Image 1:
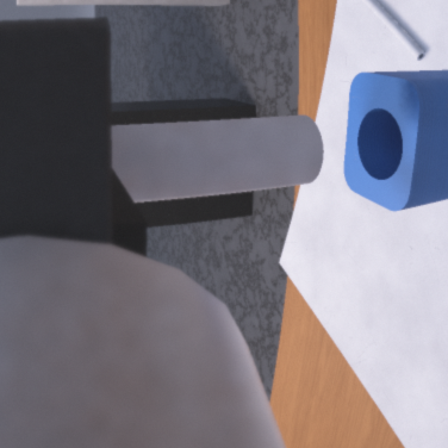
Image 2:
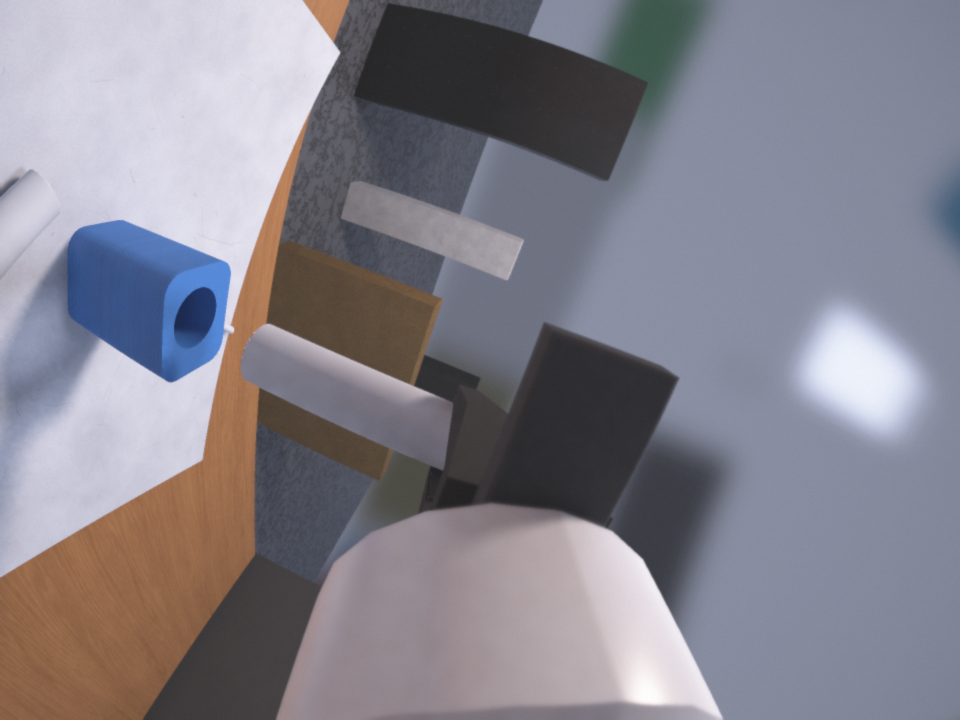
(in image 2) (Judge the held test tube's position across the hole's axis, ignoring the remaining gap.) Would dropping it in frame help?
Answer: No
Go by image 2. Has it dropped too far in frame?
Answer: Yes
